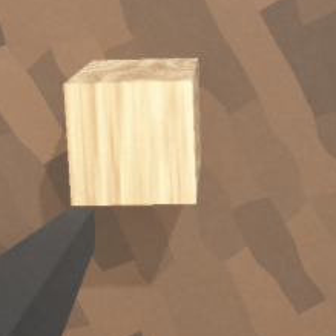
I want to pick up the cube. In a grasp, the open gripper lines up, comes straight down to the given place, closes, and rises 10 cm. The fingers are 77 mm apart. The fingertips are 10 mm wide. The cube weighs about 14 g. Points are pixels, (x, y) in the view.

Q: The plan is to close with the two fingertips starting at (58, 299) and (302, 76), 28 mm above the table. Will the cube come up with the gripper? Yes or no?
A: No
